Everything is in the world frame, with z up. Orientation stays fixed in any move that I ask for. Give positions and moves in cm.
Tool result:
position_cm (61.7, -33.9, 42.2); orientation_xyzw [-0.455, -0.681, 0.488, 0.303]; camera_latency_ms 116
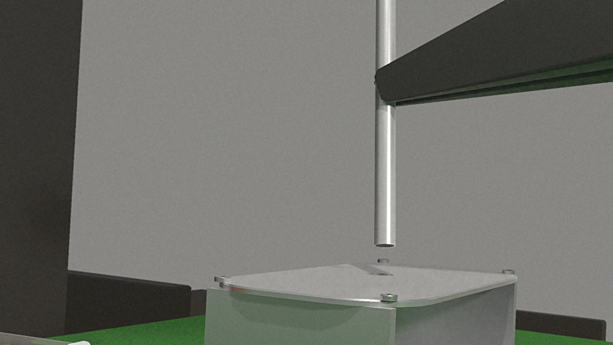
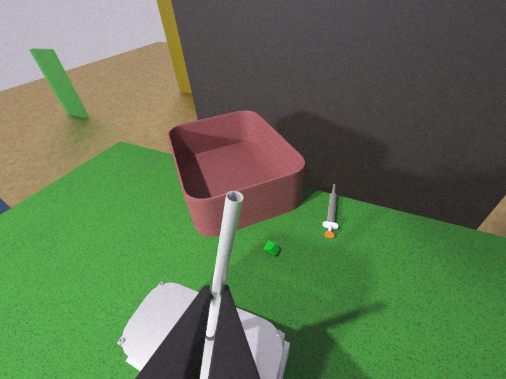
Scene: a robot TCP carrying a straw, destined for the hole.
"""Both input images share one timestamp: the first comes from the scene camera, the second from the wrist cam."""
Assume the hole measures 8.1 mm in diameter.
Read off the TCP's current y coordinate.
-33.9
